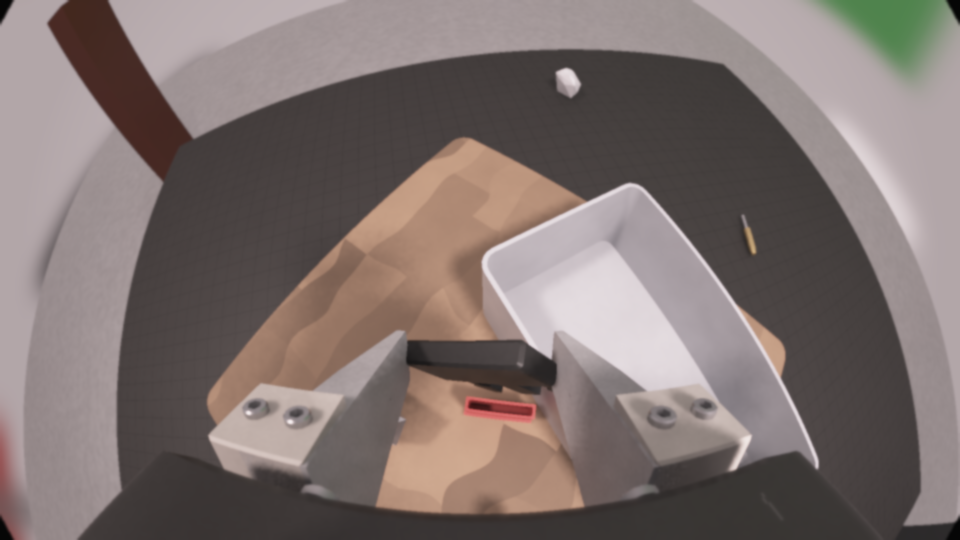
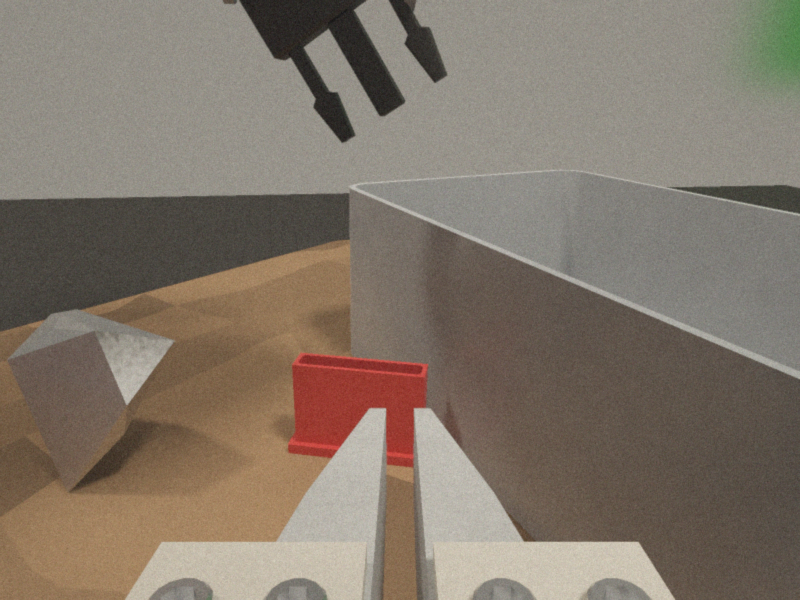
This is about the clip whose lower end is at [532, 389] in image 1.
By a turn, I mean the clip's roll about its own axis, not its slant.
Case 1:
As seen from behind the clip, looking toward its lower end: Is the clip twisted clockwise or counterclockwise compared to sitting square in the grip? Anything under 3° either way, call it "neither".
clockwise
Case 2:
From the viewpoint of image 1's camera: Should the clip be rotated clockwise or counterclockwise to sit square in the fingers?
counterclockwise
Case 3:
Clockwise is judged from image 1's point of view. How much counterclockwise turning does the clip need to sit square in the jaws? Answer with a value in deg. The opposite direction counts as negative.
12
